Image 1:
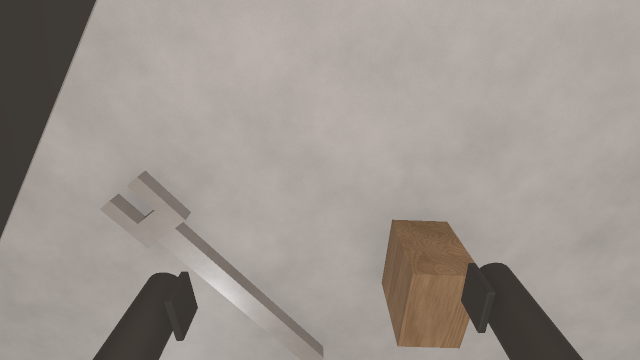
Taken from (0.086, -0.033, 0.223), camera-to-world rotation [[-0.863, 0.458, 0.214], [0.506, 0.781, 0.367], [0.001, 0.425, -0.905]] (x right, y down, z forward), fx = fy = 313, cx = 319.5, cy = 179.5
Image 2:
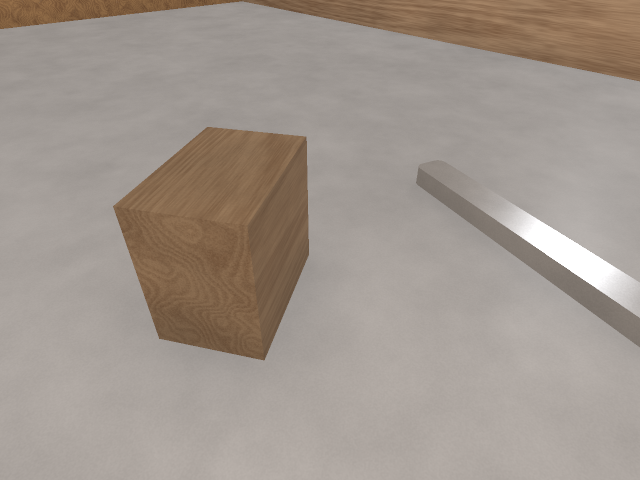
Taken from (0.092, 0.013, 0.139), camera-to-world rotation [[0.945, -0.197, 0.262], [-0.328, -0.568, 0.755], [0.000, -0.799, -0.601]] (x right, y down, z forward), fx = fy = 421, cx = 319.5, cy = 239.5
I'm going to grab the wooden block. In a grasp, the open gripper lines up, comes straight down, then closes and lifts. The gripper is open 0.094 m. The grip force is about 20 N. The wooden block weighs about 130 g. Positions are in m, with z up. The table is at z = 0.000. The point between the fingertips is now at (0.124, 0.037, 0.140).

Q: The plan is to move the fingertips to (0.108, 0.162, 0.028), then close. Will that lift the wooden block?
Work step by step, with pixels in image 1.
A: Open fingertips: (360, 280) and (477, 277)
Their height above the table: 0.028 m
Way in: clear.
The fingers overlap it by 0.037 m from their tips.
Width at the pads: 0.047 m
Once gripped, the pads press on it head-on.
Weight: about 130 g
Center of mass: (423, 280), 0.003 m horizontally from the middle of where it's gripped
The pads can hold that.
Answer: Yes.

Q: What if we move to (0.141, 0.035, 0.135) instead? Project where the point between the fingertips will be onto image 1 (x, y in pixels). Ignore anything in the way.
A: (286, 290)

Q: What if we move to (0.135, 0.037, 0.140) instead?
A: (299, 298)

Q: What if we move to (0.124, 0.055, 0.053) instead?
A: (338, 202)

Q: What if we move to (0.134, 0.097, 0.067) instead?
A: (358, 270)

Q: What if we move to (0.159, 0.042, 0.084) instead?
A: (273, 242)

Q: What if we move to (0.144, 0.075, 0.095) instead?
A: (328, 286)

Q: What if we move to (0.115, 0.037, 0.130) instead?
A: (349, 257)
